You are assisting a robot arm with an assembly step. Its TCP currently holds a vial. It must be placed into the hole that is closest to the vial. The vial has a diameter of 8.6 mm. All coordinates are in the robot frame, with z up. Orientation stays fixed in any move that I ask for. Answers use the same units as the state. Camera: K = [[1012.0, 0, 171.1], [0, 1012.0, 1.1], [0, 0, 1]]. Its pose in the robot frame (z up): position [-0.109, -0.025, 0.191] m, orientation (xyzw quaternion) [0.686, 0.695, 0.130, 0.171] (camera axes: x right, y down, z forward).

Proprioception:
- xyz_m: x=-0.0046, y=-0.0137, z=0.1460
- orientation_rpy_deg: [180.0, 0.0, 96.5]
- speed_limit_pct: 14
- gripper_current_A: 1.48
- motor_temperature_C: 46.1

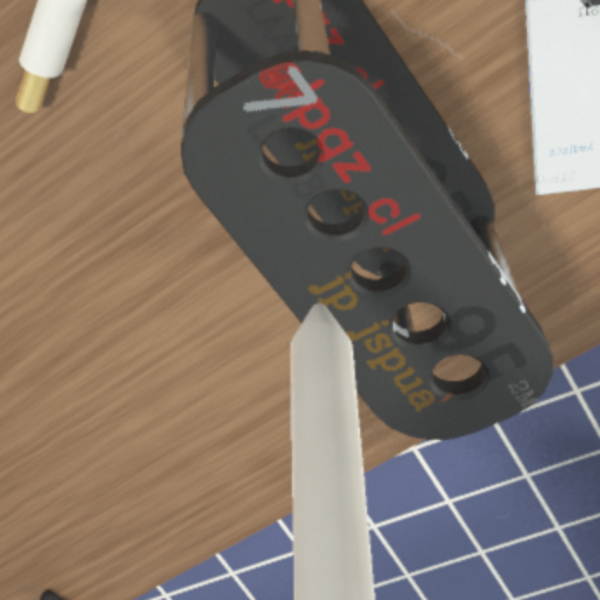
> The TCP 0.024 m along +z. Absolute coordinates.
x=-0.0046, y=-0.0137, z=0.1700

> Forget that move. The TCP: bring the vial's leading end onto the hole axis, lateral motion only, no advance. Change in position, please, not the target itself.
x=-0.0008, y=0.0044, z=0.0000
